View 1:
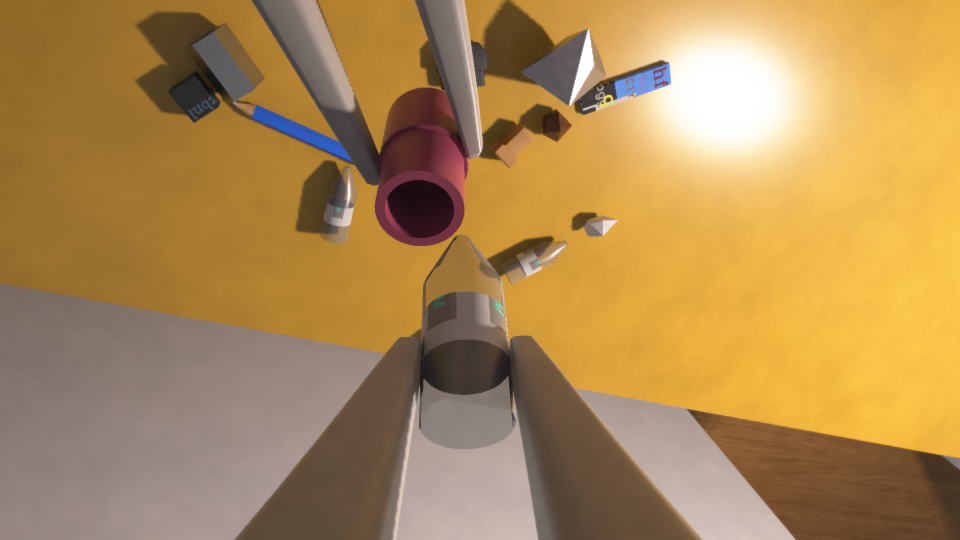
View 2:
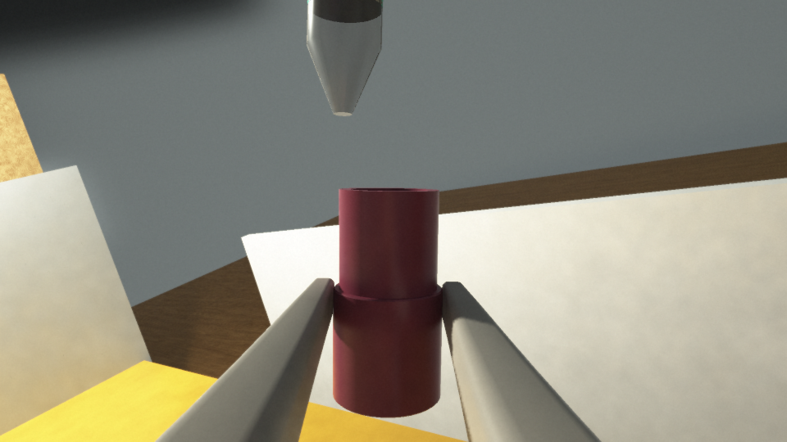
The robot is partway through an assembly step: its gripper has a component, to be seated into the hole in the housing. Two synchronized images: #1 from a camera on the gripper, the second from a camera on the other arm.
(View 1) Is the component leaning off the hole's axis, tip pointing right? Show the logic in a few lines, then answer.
Tip at x=461, y=241
50 mm back along its center line: x=466, y=398
If it were straight, that would be at x=461, y=383
The difference has a component of 6.3 px right
At about 4.78 px/mm, that's 6.3 / 4.78 = 1.3 mm
Its tail end leans asin(1.3 / 50) = 1° that way, so its tip points left
Answer: no
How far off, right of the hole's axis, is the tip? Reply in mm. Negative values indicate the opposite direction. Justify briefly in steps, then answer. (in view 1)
Tip at x=461, y=241, hole at x=419, y=210
Gap along the axis ≈ 19.7 mm
Pushed straight in, it lands at x=461, y=202
Its miss has a component of 41.3 px right
Scale that way ≈ 3.42 px/mm
Offset = 41.3 / 3.42 = 12.1 mm
Answer: 12.1
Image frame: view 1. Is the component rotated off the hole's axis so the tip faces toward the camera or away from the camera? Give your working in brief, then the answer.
If it were straight, the component would be seen about 36° from end-on
It's seen about 42° from end-on
Its tail end leans 42 - 36 = 6° away from the camera, so its tip points toward the camera
Answer: toward
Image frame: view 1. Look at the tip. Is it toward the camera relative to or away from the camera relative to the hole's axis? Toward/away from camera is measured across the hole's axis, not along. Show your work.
View 1: tip at x=461, y=241, hole at x=419, y=210
View 2: tip at x=342, y=114, hole at x=389, y=189
Let g be the gap along the axis, d the offset away from view 1's camera, and s the offset to the right in view 1
s ≈ 12.1 mm
In view 1 it looks 7.3 mm out along the axis: 0.55 g + 0.84 d - 0.05 s = 7.3
In view 2 it looks 19.8 mm out along the axis: 1.0 g + 0.03 d + 0.01 s = 19.8
Solving: g = 19.8 mm, d = -3.5 mm
Answer: toward
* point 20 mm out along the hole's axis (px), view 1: x=415, y=250
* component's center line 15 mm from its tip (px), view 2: x=344, y=57
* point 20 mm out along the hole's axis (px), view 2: x=390, y=113
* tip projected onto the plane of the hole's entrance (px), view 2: x=342, y=188
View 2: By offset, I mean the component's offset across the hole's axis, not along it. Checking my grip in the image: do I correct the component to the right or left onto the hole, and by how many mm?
Right, 12.5 mm
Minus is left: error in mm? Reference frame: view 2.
-12.5 mm
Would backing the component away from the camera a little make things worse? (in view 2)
Yes
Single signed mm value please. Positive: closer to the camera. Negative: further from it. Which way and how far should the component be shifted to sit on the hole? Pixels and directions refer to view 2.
1.8
